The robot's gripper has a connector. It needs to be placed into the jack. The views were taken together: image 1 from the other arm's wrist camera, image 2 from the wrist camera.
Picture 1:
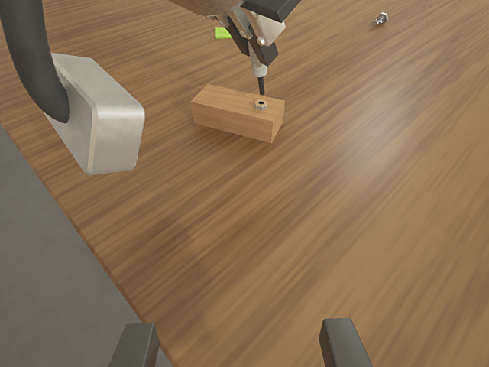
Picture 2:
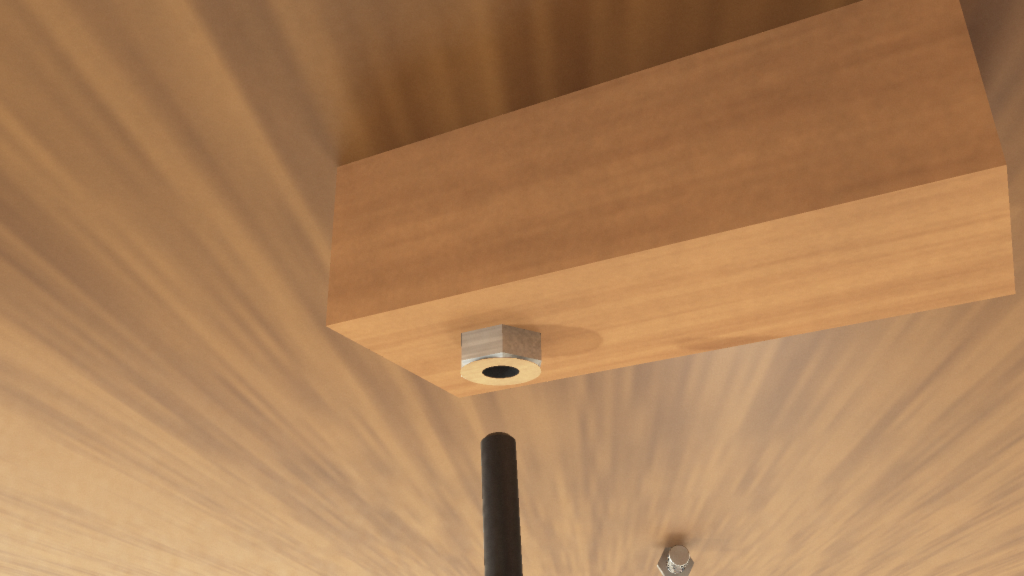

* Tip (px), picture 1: (262, 94)
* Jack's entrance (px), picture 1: (261, 102)
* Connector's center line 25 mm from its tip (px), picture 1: (258, 63)
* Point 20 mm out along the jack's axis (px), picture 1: (262, 78)
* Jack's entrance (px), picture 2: (500, 371)
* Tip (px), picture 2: (497, 437)
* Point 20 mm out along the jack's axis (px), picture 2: (503, 547)
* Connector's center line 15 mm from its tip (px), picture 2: (503, 569)
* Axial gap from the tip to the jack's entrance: 8 mm
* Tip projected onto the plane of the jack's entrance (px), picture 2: (497, 373)
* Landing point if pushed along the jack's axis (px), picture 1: (261, 102)
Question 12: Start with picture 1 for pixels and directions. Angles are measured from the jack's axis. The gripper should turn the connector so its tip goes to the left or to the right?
So the tip goes to the left.
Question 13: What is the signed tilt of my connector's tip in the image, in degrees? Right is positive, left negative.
8°
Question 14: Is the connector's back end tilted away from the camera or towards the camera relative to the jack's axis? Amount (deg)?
Towards, 5 deg
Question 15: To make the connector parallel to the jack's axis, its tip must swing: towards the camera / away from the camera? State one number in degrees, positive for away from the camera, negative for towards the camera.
-5
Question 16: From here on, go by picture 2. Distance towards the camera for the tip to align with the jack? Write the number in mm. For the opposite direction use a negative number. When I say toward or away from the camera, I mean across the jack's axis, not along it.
0
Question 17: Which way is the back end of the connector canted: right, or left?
It's canted right.
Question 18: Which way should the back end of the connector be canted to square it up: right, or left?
It should be canted left.
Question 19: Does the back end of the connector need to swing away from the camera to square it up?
Yes
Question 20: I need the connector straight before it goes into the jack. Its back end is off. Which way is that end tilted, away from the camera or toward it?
Toward the camera.
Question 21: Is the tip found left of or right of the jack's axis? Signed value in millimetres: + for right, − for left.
0
